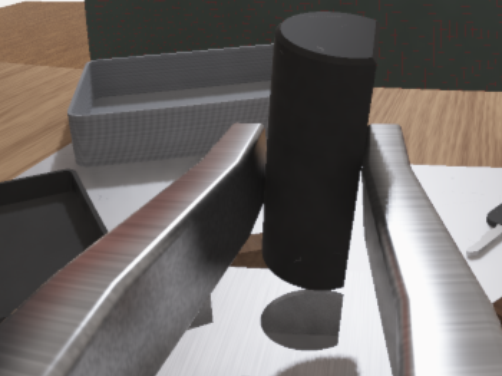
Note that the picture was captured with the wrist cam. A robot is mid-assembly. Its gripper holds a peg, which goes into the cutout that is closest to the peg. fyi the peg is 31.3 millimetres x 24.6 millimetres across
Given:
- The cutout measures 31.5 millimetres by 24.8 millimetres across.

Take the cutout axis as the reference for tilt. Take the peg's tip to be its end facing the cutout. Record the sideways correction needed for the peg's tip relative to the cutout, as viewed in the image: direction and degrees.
Right, 7°
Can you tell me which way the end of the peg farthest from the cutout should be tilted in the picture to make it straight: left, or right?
Left
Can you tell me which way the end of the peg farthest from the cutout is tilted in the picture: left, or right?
Right
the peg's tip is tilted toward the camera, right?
no
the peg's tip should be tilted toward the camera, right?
yes
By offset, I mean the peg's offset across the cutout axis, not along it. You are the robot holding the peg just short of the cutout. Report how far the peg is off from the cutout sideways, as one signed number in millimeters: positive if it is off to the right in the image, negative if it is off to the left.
+3.0 mm
